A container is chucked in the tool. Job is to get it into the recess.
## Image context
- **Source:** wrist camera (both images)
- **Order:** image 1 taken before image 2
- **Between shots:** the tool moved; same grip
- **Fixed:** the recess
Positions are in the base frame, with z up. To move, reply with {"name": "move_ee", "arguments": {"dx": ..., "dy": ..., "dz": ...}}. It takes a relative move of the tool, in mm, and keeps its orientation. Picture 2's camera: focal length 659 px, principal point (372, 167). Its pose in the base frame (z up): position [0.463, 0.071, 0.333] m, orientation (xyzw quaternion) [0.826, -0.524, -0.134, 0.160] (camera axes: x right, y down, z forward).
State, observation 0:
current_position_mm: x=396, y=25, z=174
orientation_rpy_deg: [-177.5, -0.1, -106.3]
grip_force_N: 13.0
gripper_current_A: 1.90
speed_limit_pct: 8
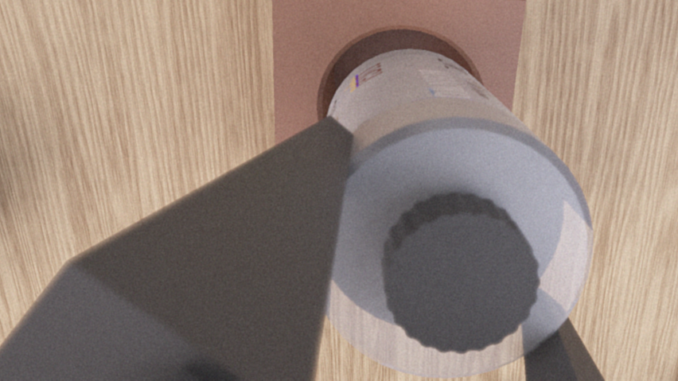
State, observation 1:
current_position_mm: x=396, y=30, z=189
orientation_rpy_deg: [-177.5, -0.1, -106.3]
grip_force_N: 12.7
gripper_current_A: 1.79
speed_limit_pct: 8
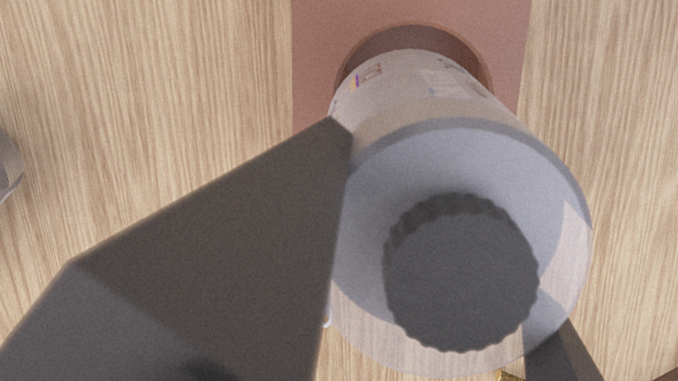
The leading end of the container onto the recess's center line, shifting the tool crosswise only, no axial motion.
{"name": "move_ee", "arguments": {"dx": 3, "dy": -1, "dz": 0}}
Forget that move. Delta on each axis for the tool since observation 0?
x=0, y=5, z=15
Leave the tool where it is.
{"name": "move_ee", "arguments": {"dx": 0, "dy": 0, "dz": 0}}
